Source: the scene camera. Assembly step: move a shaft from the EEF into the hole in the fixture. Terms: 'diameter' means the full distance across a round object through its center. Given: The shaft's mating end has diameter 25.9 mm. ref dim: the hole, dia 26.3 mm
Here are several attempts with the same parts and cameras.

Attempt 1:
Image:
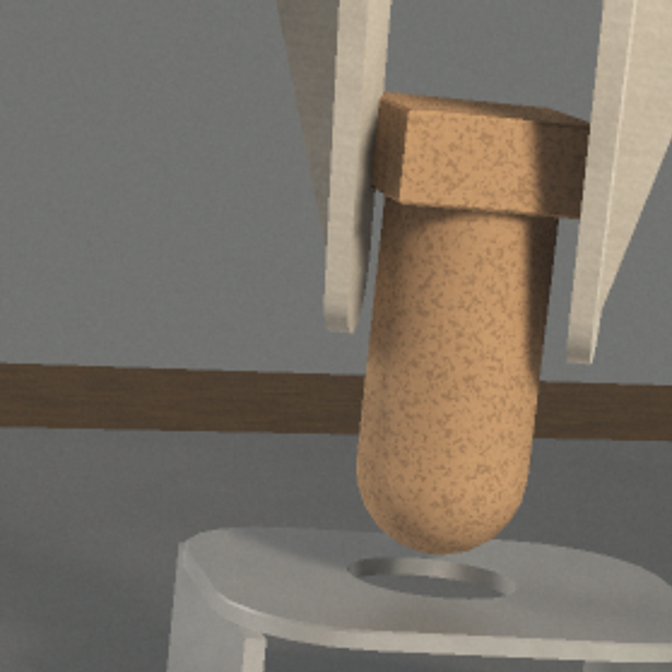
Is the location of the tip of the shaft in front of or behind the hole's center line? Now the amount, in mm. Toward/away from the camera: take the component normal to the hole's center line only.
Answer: In front, 3.3 mm
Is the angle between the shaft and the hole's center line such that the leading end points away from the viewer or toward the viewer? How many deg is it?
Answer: Away, 1°

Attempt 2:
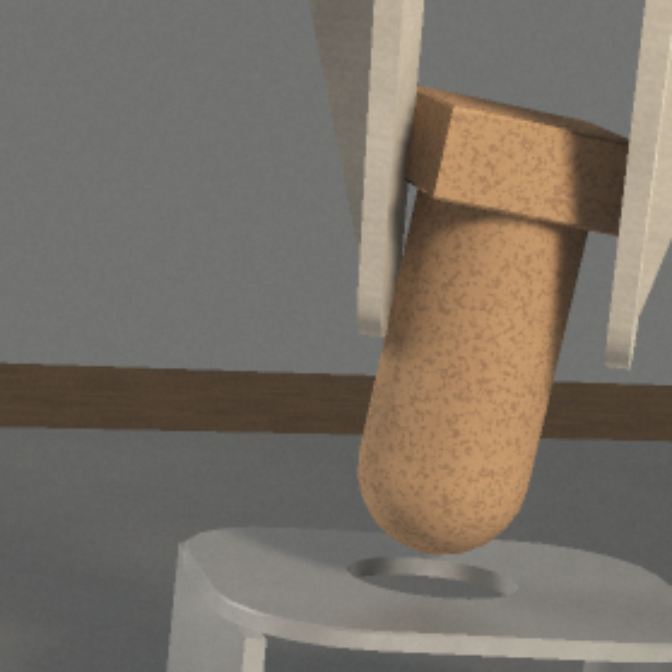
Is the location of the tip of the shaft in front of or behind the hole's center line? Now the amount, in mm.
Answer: In front, 4.8 mm
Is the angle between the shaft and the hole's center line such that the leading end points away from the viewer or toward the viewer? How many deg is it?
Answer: Away, 1°
